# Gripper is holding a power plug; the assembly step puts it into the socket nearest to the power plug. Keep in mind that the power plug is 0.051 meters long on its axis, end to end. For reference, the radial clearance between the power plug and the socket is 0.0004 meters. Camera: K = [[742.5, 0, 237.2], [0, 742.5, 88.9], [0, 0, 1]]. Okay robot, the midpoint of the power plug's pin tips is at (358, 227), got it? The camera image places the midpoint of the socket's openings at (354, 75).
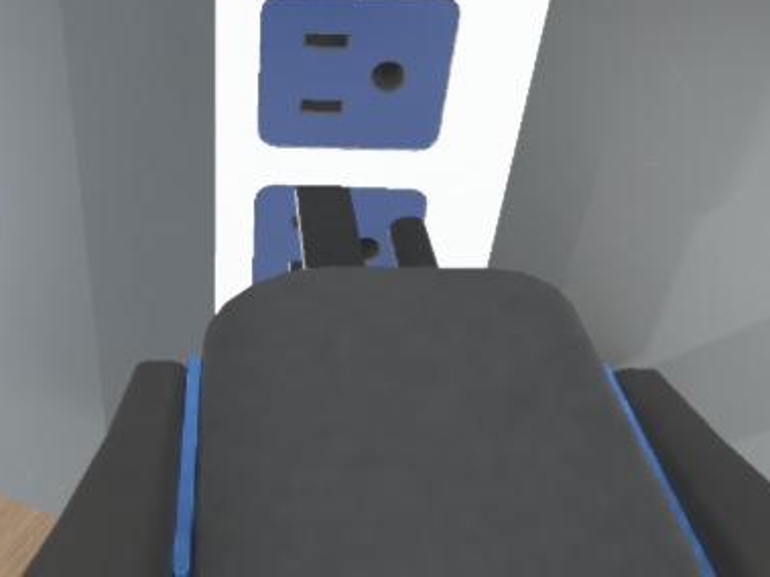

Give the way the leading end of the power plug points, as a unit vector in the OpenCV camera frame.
[-0.01, -0.55, 0.83]

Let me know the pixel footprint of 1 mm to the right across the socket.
5.9

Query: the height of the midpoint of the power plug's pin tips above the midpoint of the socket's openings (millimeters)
40.2 mm

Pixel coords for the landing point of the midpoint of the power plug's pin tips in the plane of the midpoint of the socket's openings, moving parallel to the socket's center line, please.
(332, 75)

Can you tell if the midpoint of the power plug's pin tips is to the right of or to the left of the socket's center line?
Left

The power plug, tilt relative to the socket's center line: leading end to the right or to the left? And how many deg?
Left, 1°

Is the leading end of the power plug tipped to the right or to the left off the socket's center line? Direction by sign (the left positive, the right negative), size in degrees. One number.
+1

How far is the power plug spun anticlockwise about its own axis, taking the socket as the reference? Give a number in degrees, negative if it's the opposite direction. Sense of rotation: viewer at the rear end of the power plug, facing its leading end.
0

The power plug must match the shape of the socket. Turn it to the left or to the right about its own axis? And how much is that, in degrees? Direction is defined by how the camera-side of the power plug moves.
0°
